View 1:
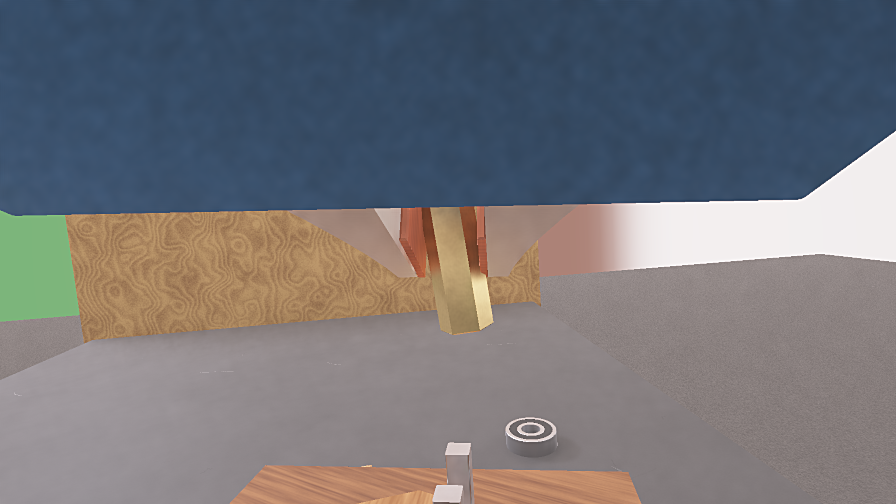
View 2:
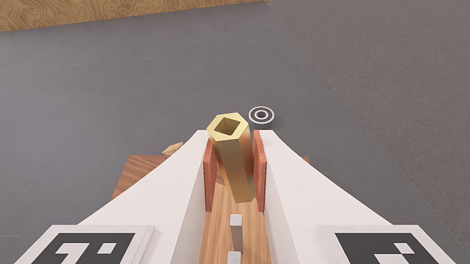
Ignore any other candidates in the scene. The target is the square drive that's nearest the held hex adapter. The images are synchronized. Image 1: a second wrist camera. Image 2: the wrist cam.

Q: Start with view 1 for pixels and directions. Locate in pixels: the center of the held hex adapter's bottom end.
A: (467, 327)
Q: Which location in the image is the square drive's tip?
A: (458, 448)
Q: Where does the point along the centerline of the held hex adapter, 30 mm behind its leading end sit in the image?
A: (447, 212)
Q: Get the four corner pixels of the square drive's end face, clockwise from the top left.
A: (448, 442), (470, 442), (468, 455), (444, 454)
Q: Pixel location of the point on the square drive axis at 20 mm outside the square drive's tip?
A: (453, 377)
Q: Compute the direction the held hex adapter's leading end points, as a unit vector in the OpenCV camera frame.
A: [0.17, 0.98, 0.08]
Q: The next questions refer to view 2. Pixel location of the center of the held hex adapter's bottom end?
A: (243, 190)
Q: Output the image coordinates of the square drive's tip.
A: (235, 219)
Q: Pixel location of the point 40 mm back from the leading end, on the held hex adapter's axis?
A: (227, 127)
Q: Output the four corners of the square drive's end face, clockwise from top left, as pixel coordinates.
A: (230, 214), (241, 214), (241, 225), (229, 225)
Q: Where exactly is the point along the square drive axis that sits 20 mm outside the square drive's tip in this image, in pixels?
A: (234, 202)
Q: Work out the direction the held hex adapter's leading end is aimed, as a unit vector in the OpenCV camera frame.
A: [0.15, 0.68, 0.72]
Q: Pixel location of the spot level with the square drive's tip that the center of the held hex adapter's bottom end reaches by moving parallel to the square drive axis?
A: (244, 222)
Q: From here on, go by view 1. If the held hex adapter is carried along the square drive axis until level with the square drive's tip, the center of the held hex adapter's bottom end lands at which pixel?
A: (474, 451)
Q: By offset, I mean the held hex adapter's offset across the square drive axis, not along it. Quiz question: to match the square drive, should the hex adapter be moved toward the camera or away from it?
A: Away from it
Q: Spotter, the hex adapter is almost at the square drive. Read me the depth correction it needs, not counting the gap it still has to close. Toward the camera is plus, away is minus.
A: -1.9 mm
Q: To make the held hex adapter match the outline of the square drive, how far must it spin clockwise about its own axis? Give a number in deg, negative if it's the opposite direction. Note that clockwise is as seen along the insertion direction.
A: -26
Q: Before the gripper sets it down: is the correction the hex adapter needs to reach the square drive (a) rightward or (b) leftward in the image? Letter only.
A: b
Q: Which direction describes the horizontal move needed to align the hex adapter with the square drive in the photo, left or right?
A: Left
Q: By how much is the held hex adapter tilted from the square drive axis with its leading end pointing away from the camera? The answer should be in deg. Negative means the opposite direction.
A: -1
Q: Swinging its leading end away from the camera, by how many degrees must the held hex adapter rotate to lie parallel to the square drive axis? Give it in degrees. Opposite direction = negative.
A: 1
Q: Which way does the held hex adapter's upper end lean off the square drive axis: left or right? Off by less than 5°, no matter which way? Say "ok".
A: left
